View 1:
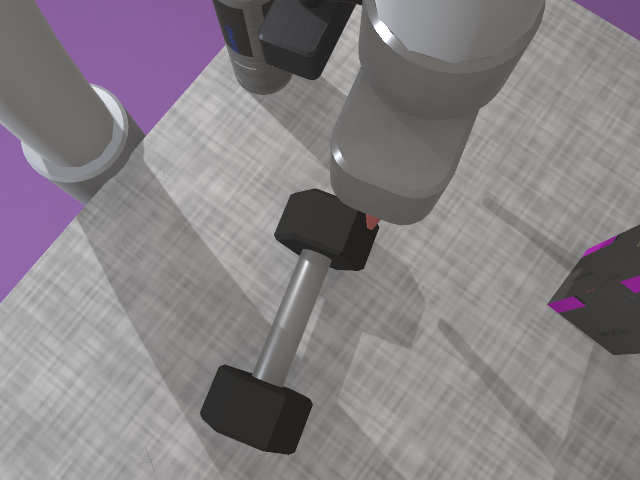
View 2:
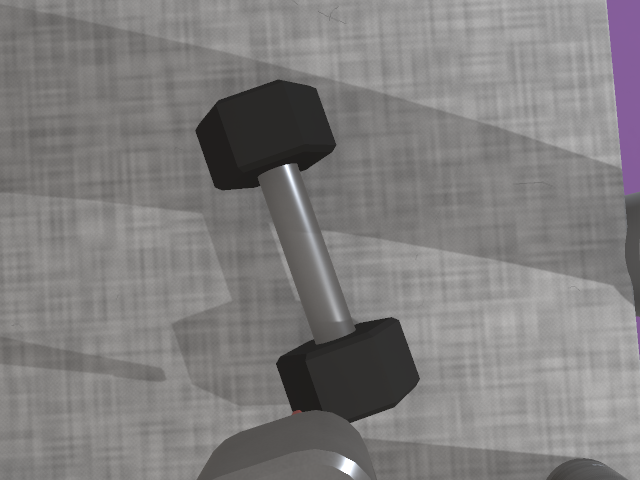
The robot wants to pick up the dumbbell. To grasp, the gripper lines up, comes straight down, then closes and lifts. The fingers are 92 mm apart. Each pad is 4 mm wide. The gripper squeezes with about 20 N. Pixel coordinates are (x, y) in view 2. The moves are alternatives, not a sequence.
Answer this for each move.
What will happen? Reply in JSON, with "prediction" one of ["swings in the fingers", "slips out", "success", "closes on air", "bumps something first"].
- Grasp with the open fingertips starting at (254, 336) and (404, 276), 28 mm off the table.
{"prediction": "swings in the fingers"}
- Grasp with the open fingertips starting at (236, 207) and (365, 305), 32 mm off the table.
{"prediction": "slips out"}
